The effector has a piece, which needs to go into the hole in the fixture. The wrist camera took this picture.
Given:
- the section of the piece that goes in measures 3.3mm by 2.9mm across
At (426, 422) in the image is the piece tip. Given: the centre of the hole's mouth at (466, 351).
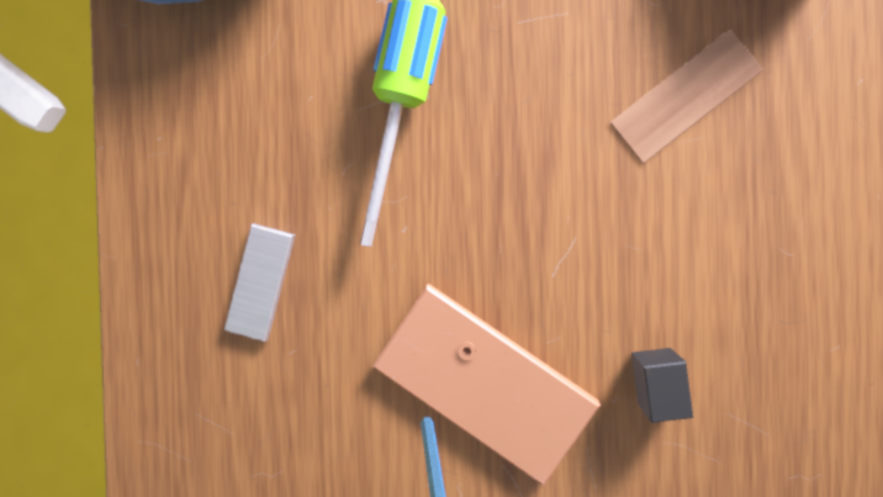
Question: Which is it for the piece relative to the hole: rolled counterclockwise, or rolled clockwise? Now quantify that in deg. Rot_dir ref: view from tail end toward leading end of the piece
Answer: Hard to tell from this view: probably between 7° clockwise and 28° counterclockwise. I'd look again from closer, or from another side.
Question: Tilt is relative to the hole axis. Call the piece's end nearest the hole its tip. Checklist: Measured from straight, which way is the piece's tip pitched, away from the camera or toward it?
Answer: The tip is pitched 5° toward the camera.
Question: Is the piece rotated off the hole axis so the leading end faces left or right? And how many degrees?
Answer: 13° left
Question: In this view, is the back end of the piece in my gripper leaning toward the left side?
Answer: No
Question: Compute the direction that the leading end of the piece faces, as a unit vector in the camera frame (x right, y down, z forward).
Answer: [-0.14, -0.16, 0.98]
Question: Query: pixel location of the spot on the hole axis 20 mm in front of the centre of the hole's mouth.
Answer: (464, 366)
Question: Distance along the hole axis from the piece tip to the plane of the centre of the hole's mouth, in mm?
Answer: 73 mm
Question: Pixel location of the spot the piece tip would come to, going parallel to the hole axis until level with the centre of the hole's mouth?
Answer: (448, 348)
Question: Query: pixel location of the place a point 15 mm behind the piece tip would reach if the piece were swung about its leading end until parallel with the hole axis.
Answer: (419, 447)
